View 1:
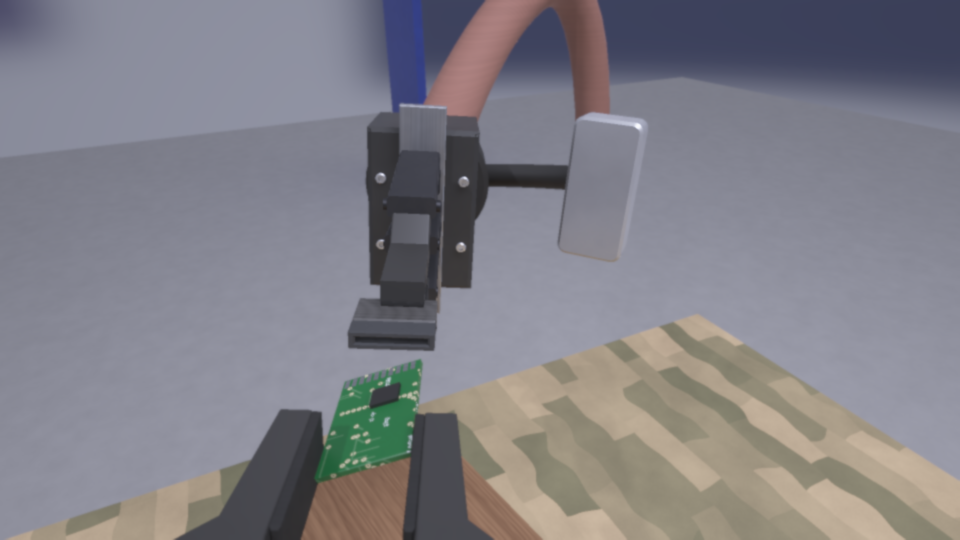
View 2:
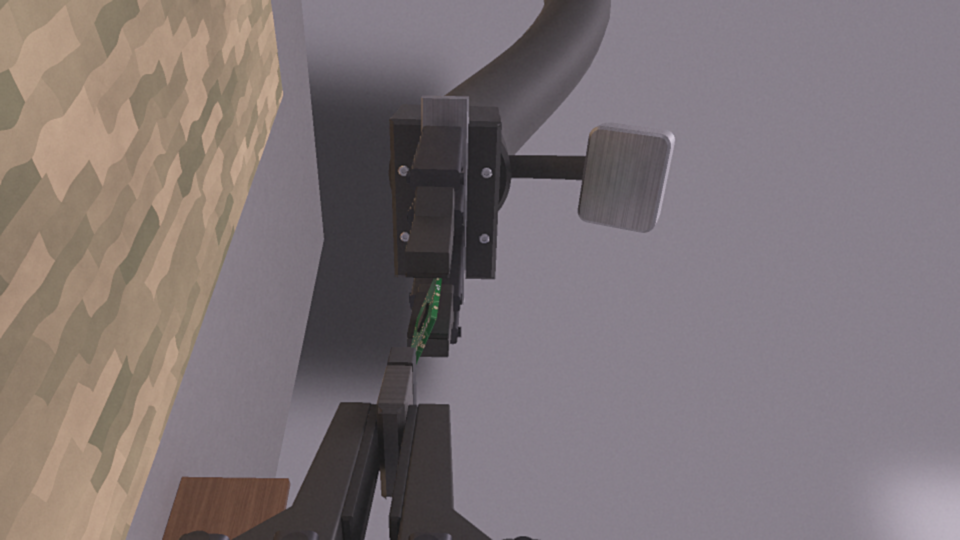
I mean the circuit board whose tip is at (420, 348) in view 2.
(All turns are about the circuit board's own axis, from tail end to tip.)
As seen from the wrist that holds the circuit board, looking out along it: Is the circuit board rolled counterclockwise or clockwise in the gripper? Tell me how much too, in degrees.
21° counterclockwise

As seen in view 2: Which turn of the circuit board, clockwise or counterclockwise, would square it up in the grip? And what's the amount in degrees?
21° counterclockwise

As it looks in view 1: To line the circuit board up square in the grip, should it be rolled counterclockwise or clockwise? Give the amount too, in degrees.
21° clockwise

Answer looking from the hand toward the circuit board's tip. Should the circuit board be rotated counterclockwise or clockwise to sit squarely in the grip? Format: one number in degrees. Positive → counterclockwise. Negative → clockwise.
-21
